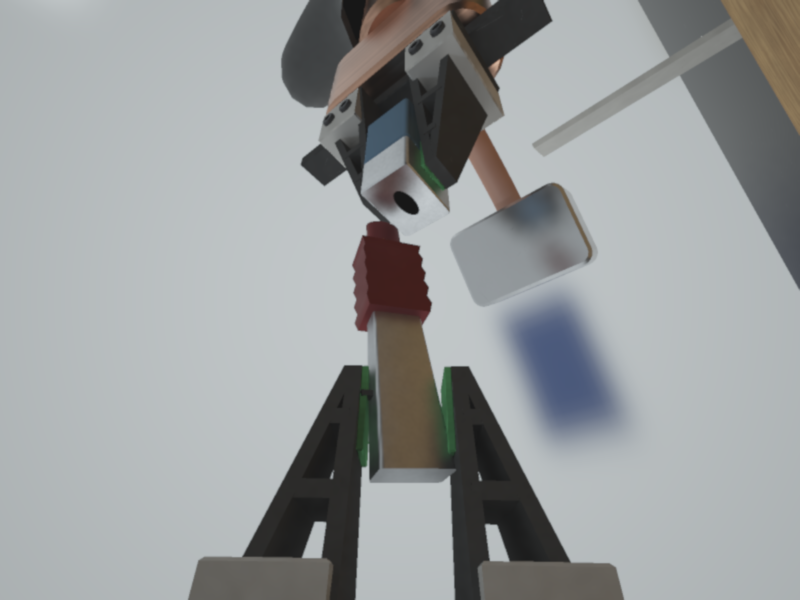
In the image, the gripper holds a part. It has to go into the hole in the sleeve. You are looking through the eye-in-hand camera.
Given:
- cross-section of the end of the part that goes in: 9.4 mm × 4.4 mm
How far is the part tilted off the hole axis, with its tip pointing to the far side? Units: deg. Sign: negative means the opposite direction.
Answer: 3

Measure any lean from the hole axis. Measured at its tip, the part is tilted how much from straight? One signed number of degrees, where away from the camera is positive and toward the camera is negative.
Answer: +3°

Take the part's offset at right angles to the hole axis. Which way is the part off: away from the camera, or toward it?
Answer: away

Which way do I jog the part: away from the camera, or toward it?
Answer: toward

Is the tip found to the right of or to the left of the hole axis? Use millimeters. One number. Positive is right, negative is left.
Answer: -6

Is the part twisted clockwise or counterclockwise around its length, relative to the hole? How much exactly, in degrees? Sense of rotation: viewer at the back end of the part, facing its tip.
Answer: counterclockwise, 33°

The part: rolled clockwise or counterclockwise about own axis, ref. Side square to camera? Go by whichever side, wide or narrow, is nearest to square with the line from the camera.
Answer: clockwise

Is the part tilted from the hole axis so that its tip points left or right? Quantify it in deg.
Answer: left, 7°

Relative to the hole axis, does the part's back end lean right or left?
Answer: right

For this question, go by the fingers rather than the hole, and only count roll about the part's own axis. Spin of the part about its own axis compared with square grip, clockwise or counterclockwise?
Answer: clockwise
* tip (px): (382, 227)
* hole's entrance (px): (406, 203)
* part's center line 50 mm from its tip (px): (402, 389)
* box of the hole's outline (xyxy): [393, 191, 419, 215]
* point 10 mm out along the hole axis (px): (406, 228)
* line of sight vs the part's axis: 40°
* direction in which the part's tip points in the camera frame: [-0.11, -0.76, 0.64]
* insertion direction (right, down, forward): [0.02, -0.79, 0.61]
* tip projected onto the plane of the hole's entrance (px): (382, 215)
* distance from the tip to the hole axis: 8 mm
